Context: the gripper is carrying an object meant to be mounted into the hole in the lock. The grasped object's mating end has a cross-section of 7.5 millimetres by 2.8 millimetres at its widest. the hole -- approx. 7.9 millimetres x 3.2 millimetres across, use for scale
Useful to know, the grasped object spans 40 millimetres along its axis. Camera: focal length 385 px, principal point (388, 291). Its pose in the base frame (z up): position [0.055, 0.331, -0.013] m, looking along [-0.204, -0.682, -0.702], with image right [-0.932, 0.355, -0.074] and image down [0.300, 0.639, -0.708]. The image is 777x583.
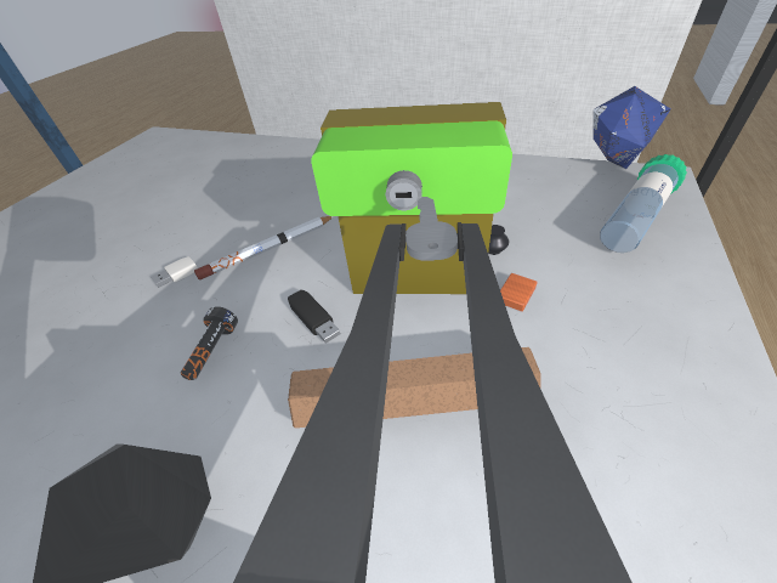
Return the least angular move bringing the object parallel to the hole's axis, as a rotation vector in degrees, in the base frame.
[0, 0, -6]
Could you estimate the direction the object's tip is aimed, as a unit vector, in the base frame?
[-0.33, -0.94, -0.01]
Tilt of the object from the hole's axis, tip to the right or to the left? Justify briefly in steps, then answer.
Tip at (424, 199)
30 mm back along its center line: (431, 239)
If it were straight, that would be at (423, 240)
The difference has a component of 8.0 px to the right
At about 2.54 px/mm, that's 8.0 / 2.54 = 3.1 mm
Its back end leans asin(3.1 / 30) = 6° that way, so its tip points to the left
Final answer: Left
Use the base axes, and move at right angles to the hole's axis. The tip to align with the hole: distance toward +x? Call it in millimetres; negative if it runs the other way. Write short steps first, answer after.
Move to the right ≈ -9.8 mm, along [-0.90, 0.43, -0.09]
Move further from the camera ≈ 5.4 mm, along [0.08, -0.04, -1.00]
x: -9.8 × -0.9 + 5.4 × 0.08 = 9.3 mm
Final answer: 9.3
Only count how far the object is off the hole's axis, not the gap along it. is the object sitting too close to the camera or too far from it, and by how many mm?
too close to the camera, 5.4 mm
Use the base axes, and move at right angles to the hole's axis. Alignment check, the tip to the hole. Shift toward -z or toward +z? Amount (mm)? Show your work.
Move to the right ≈ -9.8 mm, along [-0.90, 0.43, -0.09]
Move further from the camera ≈ 5.4 mm, along [0.08, -0.04, -1.00]
z: -9.8 × -0.09 + 5.4 × -1.0 = -4.5 mm
Final answer: 4.5 mm -z
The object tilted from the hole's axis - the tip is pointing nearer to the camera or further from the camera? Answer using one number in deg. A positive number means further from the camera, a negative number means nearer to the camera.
1
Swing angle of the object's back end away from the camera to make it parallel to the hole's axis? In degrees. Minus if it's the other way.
1
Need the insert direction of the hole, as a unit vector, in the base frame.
[-0.43, -0.90, 0.00]
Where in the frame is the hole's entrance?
(403, 195)
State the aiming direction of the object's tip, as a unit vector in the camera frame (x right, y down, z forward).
[-0.02, -0.70, 0.71]
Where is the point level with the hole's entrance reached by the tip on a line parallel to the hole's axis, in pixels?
(424, 186)
